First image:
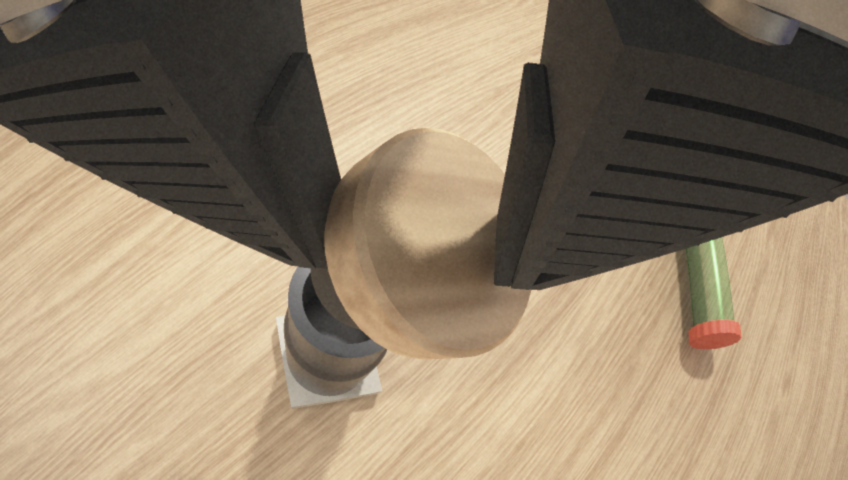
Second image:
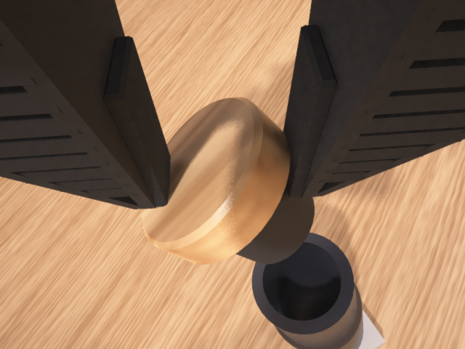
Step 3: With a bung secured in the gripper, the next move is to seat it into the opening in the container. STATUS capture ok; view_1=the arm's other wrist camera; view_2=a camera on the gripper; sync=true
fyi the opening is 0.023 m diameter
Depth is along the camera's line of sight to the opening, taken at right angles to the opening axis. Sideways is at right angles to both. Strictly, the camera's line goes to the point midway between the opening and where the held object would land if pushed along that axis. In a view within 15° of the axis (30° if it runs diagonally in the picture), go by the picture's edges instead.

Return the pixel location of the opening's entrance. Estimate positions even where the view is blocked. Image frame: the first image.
x=348, y=297
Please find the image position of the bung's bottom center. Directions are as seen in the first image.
x=364, y=270
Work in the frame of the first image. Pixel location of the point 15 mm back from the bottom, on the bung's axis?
x=415, y=252
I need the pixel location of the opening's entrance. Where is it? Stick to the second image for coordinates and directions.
x=300, y=278
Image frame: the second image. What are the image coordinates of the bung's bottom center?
x=274, y=219
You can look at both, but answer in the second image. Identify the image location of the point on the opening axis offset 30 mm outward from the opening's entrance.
x=278, y=240
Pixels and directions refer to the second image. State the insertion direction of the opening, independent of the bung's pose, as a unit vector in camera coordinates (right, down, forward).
[0.32, 0.54, 0.78]
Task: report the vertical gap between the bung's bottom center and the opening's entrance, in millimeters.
30.8 mm
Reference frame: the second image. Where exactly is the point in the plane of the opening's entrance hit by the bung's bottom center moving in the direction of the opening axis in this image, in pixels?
x=296, y=262
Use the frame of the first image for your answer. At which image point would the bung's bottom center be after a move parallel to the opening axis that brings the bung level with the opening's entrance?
x=345, y=317
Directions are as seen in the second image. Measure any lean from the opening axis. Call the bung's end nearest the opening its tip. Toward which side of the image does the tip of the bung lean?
Right
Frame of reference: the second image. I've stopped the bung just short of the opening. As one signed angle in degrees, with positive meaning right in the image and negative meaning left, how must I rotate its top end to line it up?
20.1°
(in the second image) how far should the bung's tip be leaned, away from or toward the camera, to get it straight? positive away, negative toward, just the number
+12.1°
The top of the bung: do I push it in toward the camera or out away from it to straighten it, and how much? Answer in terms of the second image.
In toward the camera, 12.1 degrees
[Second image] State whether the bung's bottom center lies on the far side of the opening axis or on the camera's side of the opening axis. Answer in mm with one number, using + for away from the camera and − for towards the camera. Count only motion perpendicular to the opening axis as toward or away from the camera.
4.8
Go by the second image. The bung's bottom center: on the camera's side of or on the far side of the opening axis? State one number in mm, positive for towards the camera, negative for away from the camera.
-4.8
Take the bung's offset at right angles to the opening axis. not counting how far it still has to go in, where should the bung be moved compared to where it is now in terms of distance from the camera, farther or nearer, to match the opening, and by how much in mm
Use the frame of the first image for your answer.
farther, 4.9 mm
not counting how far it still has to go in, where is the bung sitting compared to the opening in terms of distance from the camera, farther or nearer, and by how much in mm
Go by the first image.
nearer, 4.9 mm
